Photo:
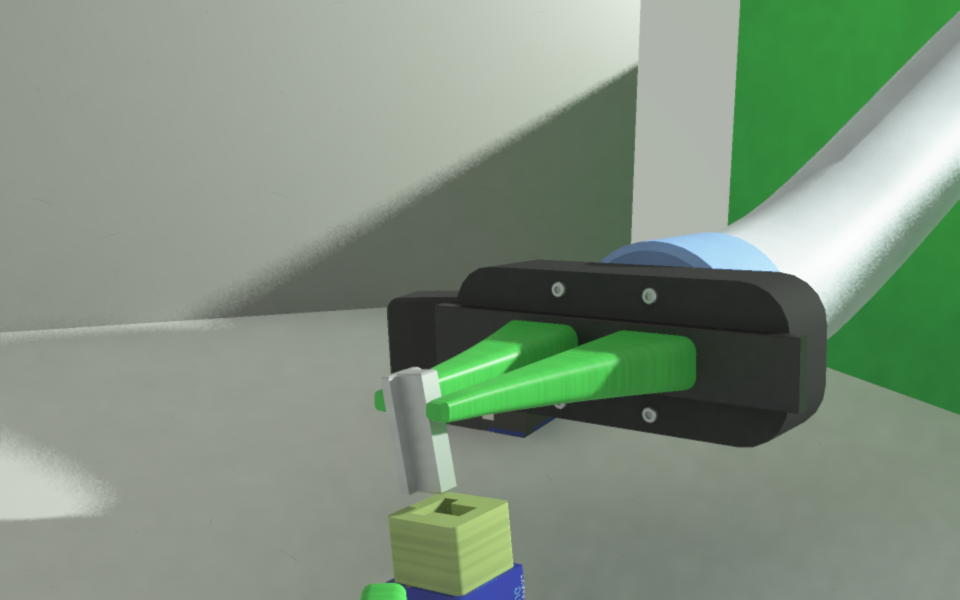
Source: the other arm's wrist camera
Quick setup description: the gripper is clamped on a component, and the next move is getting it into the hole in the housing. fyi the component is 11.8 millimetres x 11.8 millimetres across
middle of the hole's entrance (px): [448, 508]
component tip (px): [433, 490]
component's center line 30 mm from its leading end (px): [413, 376]
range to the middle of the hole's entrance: 27.0 cm
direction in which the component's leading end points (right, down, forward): [0.16, 0.98, 0.09]
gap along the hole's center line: 0.0032 m
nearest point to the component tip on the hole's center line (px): [446, 496]
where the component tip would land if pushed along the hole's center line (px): [434, 502]

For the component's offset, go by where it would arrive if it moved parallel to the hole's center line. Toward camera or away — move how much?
6.8 mm toward the camera.

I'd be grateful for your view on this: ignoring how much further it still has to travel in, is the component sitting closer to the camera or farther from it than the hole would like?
farther

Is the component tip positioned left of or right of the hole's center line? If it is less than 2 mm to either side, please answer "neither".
left

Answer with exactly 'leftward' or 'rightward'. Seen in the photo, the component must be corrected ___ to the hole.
rightward

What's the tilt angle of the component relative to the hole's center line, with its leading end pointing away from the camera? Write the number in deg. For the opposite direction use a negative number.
-1.4

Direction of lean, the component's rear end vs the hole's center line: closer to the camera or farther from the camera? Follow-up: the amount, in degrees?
farther, 1.4 deg

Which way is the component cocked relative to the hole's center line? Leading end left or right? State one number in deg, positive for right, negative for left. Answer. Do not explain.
4.1
